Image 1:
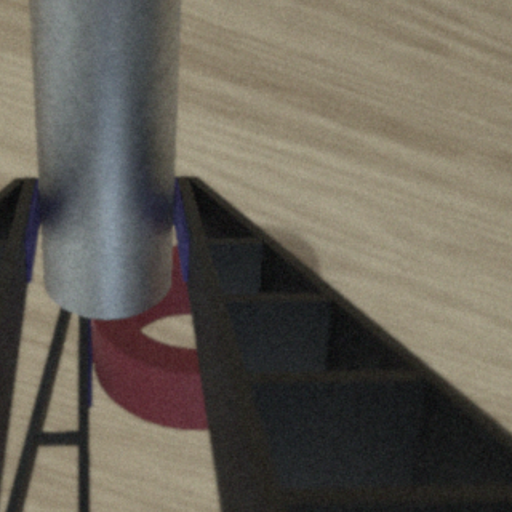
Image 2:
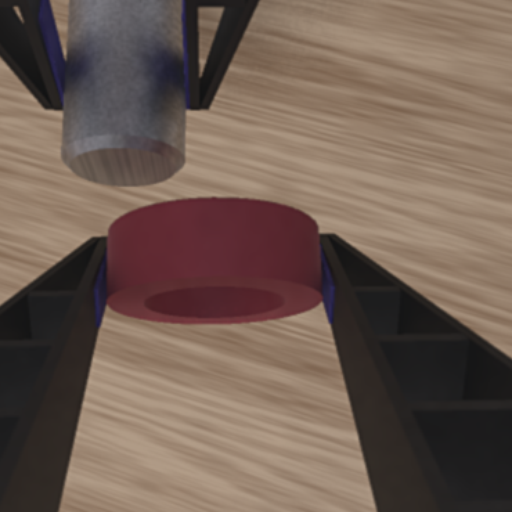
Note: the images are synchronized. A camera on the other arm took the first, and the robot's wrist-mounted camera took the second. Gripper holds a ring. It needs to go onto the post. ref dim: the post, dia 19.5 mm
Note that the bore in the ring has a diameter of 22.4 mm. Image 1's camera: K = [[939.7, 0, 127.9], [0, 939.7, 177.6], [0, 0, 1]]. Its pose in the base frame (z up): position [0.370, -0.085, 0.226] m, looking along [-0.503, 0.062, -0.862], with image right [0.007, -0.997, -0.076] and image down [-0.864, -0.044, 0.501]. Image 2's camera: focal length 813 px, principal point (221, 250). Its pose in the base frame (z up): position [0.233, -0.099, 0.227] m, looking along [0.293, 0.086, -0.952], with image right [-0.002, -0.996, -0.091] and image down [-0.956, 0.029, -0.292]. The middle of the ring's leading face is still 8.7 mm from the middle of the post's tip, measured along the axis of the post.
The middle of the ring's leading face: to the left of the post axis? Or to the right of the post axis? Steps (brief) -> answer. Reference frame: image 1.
Leading end at (193, 302), post at (107, 284)
Gap along the axis ≈ 8.7 mm
Pushed straight on, it lands at (196, 259)
Its miss has a component of 88.0 px to the right
Scale that way ≈ 6.39 px/mm
Offset = 88.0 / 6.39 = 13.8 mm
So: right
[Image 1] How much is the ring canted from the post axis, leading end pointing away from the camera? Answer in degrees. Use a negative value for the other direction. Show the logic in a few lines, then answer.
Leading end at (193, 302)
10 mm back along its center line: (192, 349)
If it were straight, that would be at (191, 348)
The difference has a component of 0.5 px nearer to the camera
At about 3.99 px/mm, that's 0.5 / 3.99 = 0.1 mm
Its tail end leans asin(0.1 / 10) = 1° that way, so its leading end points further from the camera
So: 1
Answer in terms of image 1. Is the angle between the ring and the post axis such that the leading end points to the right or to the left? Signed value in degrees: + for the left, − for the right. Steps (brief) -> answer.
Leading end at (193, 302)
10 mm back along its center line: (192, 349)
If it were straight, that would be at (191, 348)
The difference has a component of 1.0 px to the right
At about 5.9 px/mm, that's 1.0 / 5.9 = 0.2 mm
Its tail end leans asin(0.2 / 10) = 1° that way, so its leading end points to the left
So: 1
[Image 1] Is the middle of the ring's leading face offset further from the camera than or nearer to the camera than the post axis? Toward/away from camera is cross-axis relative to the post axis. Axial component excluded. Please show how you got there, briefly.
Image 1: leading end at (193, 302), post at (107, 284)
Image 2: leading end at (213, 232), post at (123, 168)
Let g be the gap along the axis, d the offset away from image 1's camera, and s the offset to the right in image 1
s ≈ 13.8 mm
In image 1 it looks 3.0 mm out along the axis: 0.79 g - 0.61 d + 0.04 s = 3.0
In image 2 it looks 9.7 mm out along the axis: 0.93 g + 0.36 d - 0.06 s = 9.7
Solving: g = 8.6 mm, d = 7.1 mm
So: further
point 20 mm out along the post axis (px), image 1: (108, 381)
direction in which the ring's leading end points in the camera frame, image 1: [-0.01, -0.86, -0.51]
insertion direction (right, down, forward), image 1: [0.01, -0.85, -0.52]
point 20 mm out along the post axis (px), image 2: (119, 292)
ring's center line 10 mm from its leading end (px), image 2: (214, 292)
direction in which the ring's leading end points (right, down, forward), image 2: [-0.02, -0.96, 0.28]
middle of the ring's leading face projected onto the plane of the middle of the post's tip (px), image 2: (213, 182)
